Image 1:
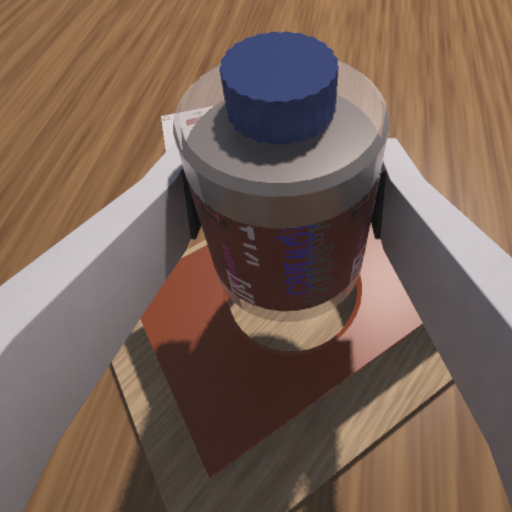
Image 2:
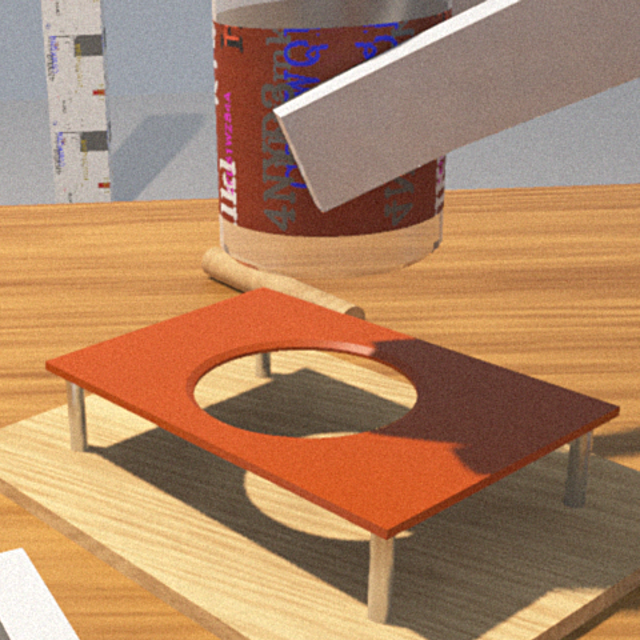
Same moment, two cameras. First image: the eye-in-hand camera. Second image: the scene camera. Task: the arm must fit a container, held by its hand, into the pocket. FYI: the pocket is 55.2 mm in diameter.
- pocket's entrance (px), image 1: (292, 284)
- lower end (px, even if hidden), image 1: (289, 253)
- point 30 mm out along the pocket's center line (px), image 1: (289, 248)
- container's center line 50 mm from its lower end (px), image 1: (284, 156)
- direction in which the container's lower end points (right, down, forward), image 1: [0.00, 0.64, 0.77]
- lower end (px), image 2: (329, 245)
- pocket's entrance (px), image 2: (303, 384)
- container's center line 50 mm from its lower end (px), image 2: (330, 29)
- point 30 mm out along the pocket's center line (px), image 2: (305, 270)
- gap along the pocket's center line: 35.8 mm
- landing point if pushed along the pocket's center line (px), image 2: (326, 382)
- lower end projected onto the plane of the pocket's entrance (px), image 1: (292, 297)
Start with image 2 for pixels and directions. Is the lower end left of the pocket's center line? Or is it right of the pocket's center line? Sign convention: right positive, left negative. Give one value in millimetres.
5.6
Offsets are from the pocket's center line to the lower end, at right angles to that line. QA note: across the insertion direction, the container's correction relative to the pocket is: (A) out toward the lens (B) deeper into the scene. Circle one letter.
A
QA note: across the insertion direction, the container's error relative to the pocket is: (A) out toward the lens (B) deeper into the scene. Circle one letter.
B
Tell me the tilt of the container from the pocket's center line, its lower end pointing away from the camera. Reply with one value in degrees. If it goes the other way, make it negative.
0
